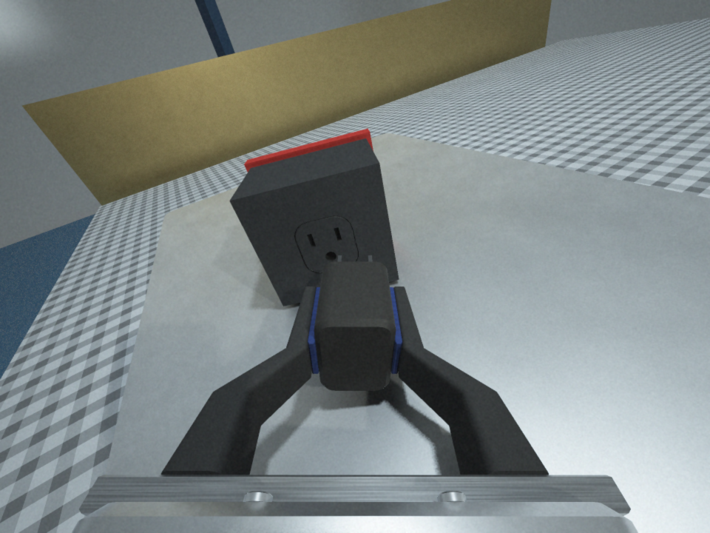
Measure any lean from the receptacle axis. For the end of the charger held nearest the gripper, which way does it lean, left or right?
left

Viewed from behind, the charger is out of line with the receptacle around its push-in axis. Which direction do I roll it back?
Counterclockwise

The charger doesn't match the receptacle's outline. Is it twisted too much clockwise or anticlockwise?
clockwise

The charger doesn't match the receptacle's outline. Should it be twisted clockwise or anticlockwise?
anticlockwise

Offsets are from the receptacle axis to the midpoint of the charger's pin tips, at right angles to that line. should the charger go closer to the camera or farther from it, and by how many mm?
closer to the camera, 3.6 mm

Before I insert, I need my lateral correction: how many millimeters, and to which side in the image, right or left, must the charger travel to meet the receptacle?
11.4 mm, left

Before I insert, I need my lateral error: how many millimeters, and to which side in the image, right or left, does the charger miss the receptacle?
11.4 mm, right
